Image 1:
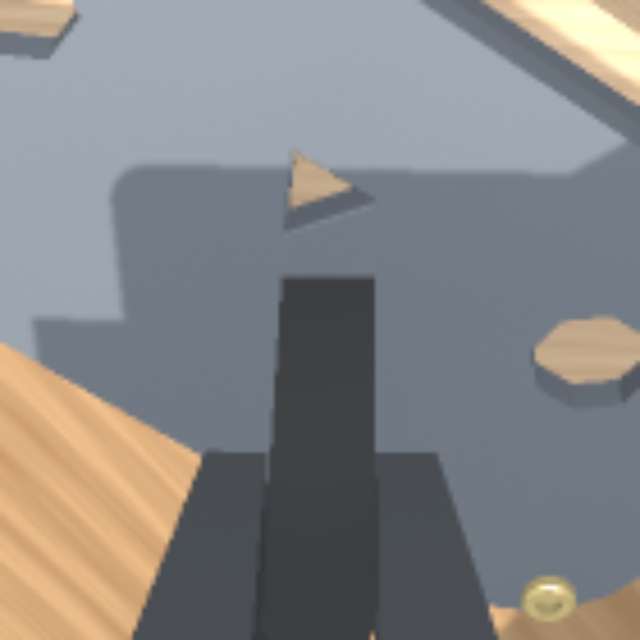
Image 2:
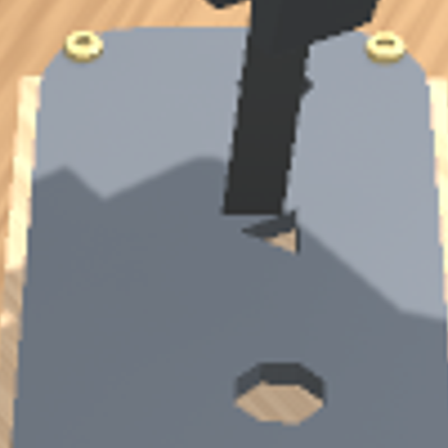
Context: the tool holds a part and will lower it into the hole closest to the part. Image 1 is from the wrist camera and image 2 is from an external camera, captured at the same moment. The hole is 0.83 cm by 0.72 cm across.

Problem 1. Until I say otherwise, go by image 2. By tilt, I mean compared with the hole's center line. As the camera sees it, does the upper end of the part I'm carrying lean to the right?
Yes
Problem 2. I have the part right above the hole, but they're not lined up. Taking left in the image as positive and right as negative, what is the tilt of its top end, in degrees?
-5.9°
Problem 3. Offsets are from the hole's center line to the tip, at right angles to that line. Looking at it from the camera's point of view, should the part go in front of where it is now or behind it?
behind
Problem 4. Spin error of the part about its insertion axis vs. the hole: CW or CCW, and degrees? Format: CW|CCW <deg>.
CCW 36.1
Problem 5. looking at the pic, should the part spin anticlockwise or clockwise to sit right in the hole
clockwise
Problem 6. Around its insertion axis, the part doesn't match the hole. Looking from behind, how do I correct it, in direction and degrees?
Clockwise by 36.1°
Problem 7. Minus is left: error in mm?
-3.3 mm
